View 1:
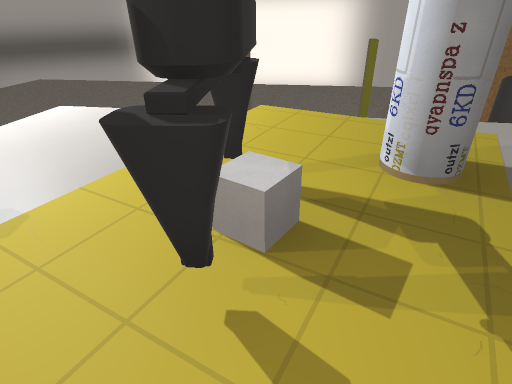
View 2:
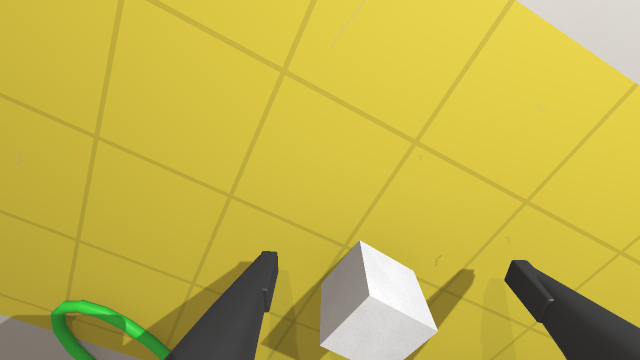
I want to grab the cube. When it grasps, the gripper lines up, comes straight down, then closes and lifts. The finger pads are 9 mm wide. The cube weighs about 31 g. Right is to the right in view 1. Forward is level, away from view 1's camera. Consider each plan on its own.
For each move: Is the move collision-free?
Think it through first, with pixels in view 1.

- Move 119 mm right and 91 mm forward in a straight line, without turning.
Path of the gripper's tip: [220, 195] to [385, 135]
Height above the table: 14 mm to 14 mm
After 28 mm, a finger hits the cube at [264, 191].
Answer: No

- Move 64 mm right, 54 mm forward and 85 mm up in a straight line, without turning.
Path of the gripper's tip: [220, 195] to [336, 8]
Height above the table: 14 mm to 99 mm
Nothing is in the way.
Answer: Yes

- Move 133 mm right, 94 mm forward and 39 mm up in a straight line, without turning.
Path of the gripper's tip: [220, 195] to [413, 81]
Height above the table: 14 mm to 53 mm
After 31 mm, a finger hits the cube at [264, 191].
Answer: No
